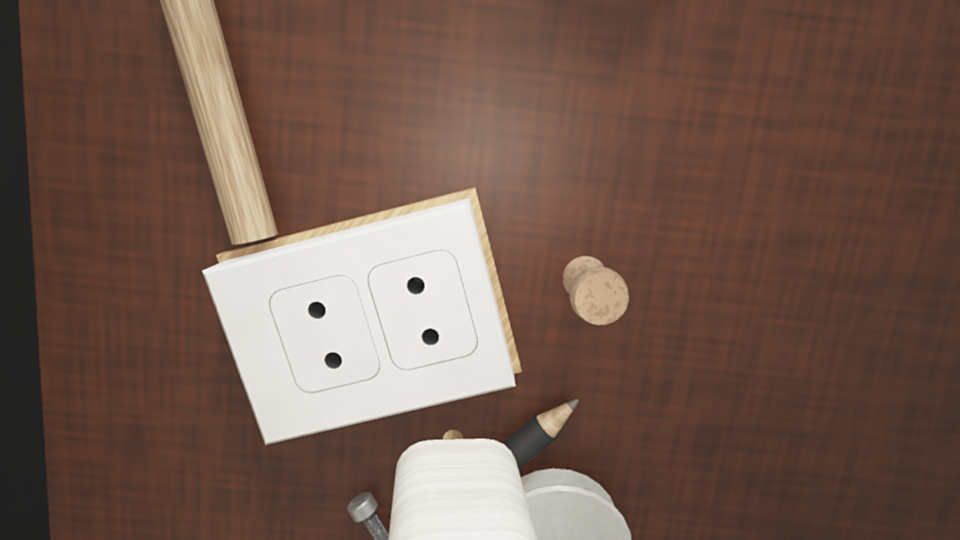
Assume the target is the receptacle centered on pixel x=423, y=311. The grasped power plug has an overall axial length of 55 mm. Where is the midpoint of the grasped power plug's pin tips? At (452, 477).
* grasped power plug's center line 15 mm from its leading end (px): (455, 520)
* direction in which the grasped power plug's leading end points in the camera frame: [-0.08, -0.20, 0.98]
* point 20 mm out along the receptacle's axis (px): (416, 329)
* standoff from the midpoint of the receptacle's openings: 76.6 mm
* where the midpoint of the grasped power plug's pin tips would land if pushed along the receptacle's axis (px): (463, 354)
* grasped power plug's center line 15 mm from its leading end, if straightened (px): (448, 521)

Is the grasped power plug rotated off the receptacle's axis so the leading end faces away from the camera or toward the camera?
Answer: away

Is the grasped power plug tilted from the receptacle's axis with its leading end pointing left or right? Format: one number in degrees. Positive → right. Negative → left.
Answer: -5

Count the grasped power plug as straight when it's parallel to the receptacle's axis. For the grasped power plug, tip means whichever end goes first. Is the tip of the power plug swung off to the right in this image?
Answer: No.

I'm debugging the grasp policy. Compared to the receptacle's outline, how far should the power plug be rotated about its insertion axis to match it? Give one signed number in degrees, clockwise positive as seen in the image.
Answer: -15°

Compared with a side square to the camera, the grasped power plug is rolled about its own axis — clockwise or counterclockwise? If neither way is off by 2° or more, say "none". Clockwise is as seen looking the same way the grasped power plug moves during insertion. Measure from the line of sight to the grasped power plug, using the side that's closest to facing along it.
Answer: clockwise

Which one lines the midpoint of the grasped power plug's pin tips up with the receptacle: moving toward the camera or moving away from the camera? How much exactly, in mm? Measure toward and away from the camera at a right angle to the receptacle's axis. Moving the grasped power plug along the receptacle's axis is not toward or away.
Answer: 12.5 mm toward

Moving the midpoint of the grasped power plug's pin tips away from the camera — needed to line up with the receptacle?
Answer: no
